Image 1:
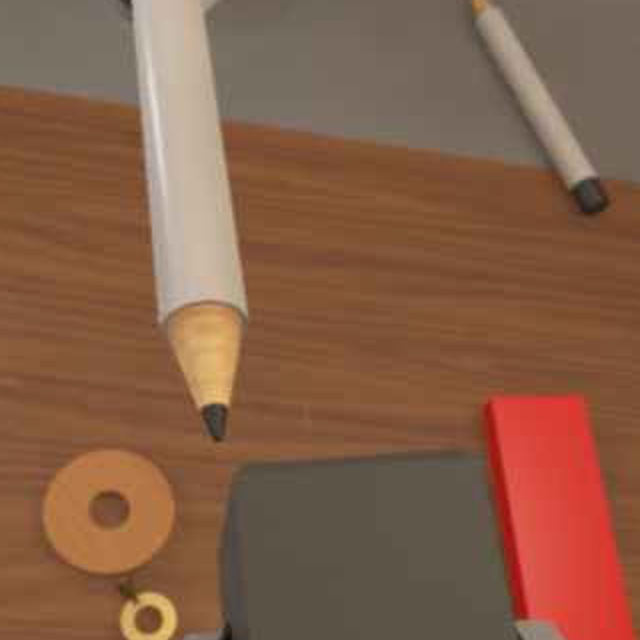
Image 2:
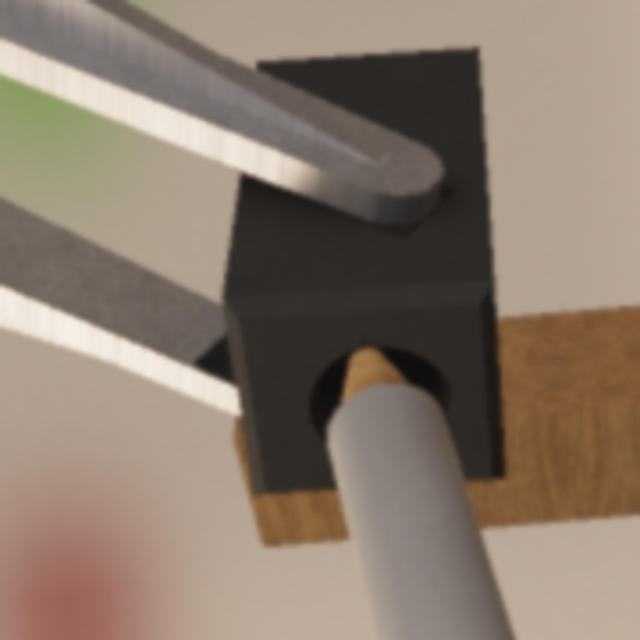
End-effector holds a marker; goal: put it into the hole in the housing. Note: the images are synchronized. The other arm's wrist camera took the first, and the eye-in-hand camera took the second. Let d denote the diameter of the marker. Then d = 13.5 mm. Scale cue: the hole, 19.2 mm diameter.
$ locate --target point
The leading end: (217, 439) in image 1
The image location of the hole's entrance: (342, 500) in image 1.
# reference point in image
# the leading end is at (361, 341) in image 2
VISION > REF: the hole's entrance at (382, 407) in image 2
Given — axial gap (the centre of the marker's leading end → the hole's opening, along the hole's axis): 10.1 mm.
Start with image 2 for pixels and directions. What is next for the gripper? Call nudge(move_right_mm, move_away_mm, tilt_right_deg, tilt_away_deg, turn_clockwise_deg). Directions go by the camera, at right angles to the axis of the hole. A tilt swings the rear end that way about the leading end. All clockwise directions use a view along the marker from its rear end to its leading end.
nudge(2.9, 16.6, -10, 1, 0)
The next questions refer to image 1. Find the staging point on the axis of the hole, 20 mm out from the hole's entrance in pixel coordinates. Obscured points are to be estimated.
(323, 374)
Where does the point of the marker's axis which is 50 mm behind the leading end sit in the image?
(188, 190)
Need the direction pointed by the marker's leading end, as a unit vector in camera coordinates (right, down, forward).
[0.16, 0.79, -0.59]
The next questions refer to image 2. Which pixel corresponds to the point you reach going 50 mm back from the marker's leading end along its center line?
(432, 596)
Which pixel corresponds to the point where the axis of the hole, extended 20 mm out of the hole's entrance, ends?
(380, 499)
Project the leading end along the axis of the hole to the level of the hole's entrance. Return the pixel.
(362, 298)
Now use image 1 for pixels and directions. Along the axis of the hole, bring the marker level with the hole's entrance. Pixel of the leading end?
(224, 507)
